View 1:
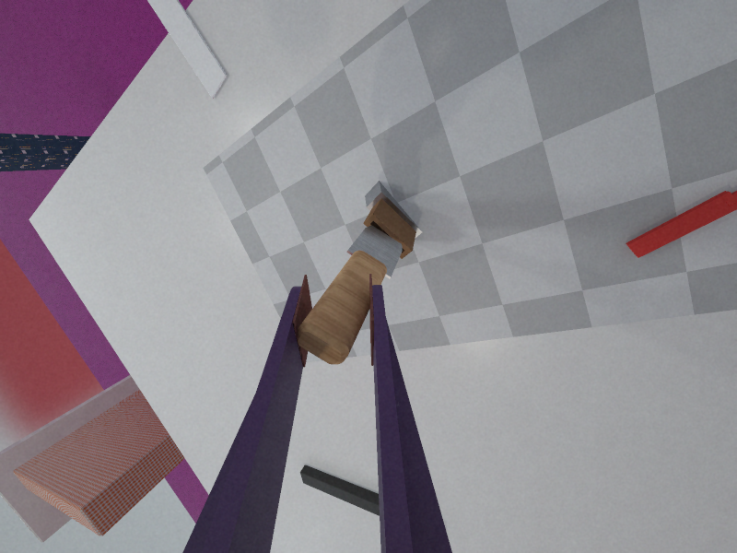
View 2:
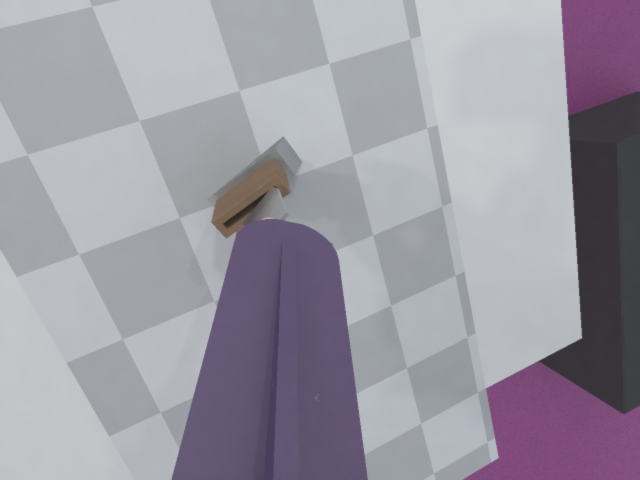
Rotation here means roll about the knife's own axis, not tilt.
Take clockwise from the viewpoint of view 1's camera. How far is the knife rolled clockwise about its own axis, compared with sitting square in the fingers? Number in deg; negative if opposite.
28.5
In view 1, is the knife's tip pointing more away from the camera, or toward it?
away
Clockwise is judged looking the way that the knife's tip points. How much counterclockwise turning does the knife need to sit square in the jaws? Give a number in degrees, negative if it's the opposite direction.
28.5
